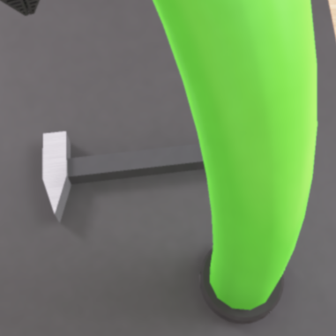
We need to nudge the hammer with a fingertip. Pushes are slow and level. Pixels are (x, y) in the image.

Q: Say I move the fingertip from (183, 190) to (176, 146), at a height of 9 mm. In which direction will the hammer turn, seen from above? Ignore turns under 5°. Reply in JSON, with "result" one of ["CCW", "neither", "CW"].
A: {"result": "CCW"}

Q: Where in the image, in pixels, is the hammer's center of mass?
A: (68, 168)

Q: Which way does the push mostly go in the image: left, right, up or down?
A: up
